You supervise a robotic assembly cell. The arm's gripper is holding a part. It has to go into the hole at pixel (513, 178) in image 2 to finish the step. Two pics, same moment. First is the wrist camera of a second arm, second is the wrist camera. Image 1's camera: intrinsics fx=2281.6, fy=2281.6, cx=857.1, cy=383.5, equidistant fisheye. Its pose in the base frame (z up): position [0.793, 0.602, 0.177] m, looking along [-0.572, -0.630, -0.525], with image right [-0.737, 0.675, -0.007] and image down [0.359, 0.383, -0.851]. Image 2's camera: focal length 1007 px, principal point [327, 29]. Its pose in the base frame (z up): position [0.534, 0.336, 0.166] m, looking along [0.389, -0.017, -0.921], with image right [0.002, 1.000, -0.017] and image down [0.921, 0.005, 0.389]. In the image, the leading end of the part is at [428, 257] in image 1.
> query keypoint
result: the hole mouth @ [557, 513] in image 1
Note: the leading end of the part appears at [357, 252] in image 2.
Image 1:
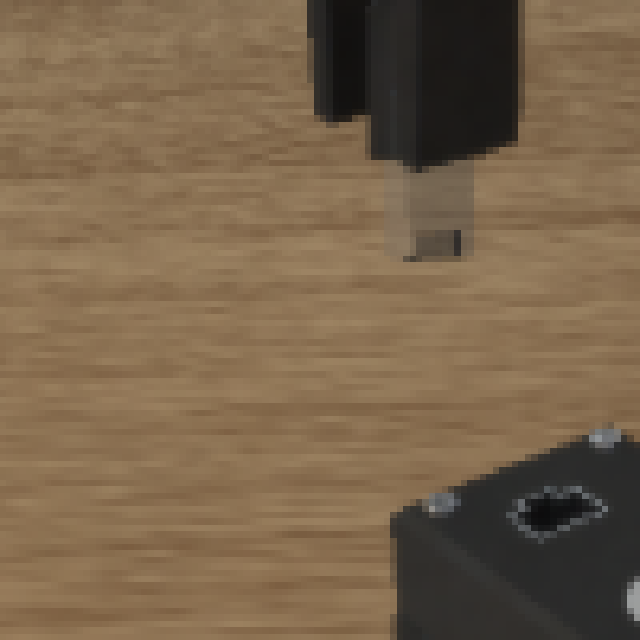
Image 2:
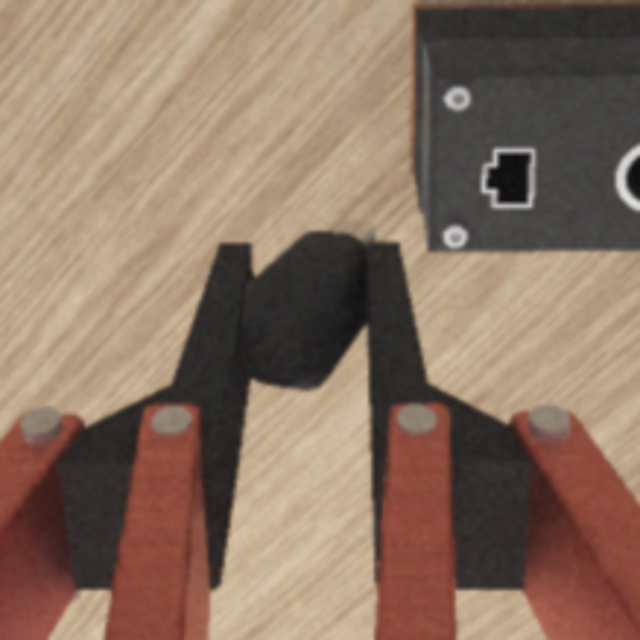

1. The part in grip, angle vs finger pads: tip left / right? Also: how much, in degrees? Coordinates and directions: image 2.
right, 16 degrees

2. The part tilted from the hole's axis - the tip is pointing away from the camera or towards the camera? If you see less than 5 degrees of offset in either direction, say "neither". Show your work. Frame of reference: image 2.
Tip at [357, 252]
30 mm back along its center line: [302, 314]
If it were straight, that would be at [359, 358]
The difference has a component of 44.6 px towards the camera
At about 5.76 px/mm, that's 44.6 / 5.76 = 7.7 mm
Its tail end leans asin(7.7 / 30) = 15° that way, so its tip points away from the camera
=> away

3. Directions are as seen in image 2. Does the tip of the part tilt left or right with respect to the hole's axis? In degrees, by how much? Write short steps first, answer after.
Tip at [357, 252]
30 mm back along its center line: [302, 314]
If it were straight, that would be at [359, 358]
The difference has a component of 47.6 px left
At about 6.65 px/mm, that's 47.6 / 6.65 = 7.2 mm
Its tail end leans asin(7.2 / 30) = 14° that way, so its tip points right
=> right, 14 degrees

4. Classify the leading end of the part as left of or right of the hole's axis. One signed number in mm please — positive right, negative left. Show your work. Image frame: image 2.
Tip at [357, 252], hole at [513, 178]
Gap along the axis ≈ 29.1 mm
Pushed straight in, it lands at [356, 178]
Its miss has a component of 154.8 px left
Scale that way ≈ 4.9 px/mm
Offset = 154.8 / 4.9 = 31.6 mm
=> -31.6
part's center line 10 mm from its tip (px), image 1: [428, 191]
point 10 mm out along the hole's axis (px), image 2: [521, 201]
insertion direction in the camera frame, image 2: [0.02, -0.31, 0.95]
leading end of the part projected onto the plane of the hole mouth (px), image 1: [435, 426]
